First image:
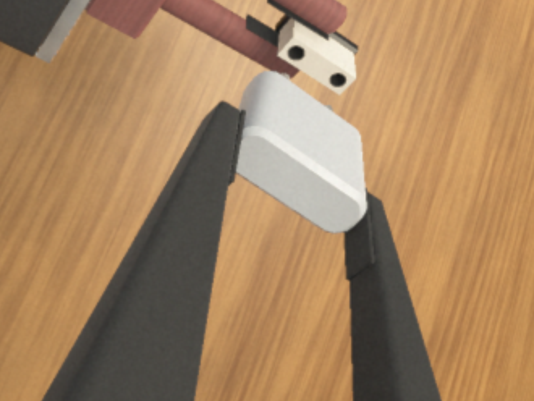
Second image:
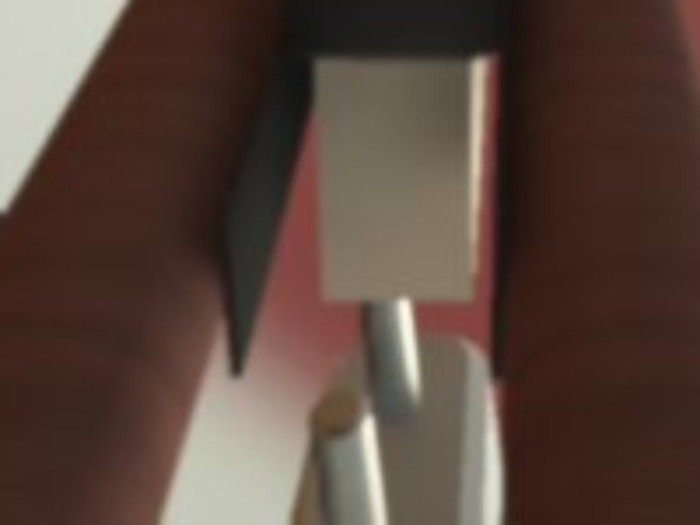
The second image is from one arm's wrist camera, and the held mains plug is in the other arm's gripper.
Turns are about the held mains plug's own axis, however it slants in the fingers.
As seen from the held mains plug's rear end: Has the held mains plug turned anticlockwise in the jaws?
Yes
